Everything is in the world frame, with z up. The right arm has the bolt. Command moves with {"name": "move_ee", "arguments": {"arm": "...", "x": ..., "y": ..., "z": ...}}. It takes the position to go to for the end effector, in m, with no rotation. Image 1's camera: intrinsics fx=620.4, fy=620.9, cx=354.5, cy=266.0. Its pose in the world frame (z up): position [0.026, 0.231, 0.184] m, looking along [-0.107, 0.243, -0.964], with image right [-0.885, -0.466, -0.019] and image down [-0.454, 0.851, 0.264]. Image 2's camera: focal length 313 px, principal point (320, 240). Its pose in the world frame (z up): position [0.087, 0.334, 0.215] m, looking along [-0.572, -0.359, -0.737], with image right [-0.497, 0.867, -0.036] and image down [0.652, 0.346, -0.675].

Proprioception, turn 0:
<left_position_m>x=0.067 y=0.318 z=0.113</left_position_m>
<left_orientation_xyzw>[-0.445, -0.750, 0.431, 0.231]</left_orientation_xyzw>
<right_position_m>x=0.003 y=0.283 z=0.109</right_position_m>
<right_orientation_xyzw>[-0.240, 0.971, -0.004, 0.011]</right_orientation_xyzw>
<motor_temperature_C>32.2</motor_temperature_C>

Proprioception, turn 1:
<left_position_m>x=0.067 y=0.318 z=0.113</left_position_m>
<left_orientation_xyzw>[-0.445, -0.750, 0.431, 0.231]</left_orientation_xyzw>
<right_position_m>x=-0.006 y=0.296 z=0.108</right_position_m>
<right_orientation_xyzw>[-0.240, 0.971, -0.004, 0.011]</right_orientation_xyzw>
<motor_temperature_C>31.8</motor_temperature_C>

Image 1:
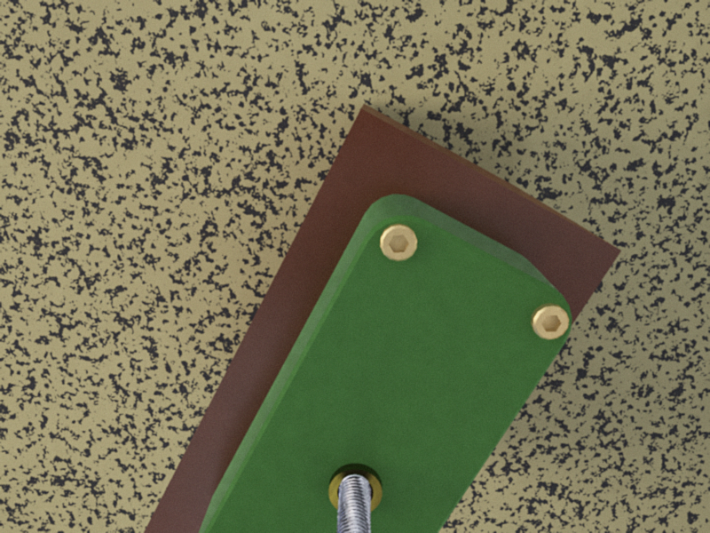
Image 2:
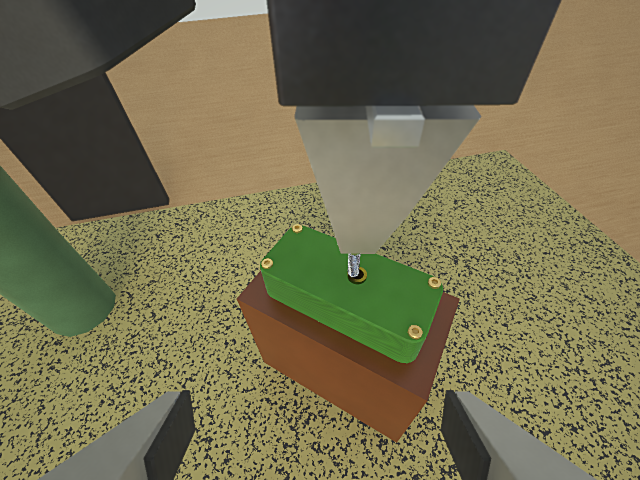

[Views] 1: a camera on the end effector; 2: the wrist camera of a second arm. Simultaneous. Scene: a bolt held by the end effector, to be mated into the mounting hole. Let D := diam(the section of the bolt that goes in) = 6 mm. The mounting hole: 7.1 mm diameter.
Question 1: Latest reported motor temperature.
31.8 C
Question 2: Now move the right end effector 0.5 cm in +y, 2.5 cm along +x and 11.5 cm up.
{"name": "move_ee", "arguments": {"arm": "right", "x": 0.019, "y": 0.301, "z": 0.223}}
